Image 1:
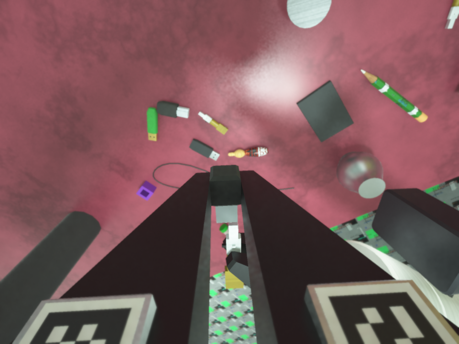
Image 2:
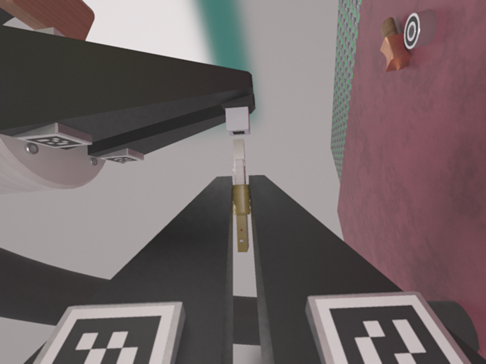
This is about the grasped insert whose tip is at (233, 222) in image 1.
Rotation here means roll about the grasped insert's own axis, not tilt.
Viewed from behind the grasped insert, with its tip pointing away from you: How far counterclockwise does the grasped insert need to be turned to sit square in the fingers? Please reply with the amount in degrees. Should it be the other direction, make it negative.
-6

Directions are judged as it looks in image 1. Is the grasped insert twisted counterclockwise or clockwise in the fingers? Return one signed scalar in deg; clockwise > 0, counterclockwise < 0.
6

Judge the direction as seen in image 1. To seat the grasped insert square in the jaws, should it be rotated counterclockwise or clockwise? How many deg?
Counterclockwise, 6°
